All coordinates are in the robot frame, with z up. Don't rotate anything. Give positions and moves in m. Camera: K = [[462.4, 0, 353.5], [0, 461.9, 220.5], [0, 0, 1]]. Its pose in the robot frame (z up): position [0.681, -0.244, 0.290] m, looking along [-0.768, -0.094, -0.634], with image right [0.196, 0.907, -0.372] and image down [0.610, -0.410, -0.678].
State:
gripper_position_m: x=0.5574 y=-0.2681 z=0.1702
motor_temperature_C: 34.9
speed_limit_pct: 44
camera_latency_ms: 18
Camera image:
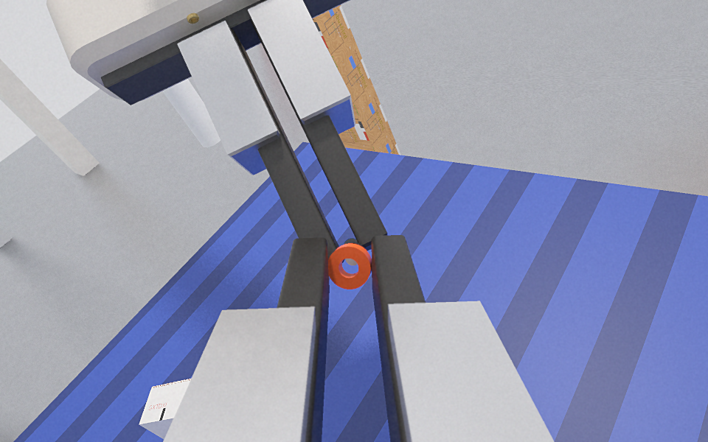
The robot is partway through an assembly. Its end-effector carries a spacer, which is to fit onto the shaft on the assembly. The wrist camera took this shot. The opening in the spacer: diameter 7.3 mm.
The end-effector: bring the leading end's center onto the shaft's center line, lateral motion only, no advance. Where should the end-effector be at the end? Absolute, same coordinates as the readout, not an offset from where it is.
x=0.5563 y=-0.2667 z=0.1713
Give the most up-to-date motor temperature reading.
34.9 C
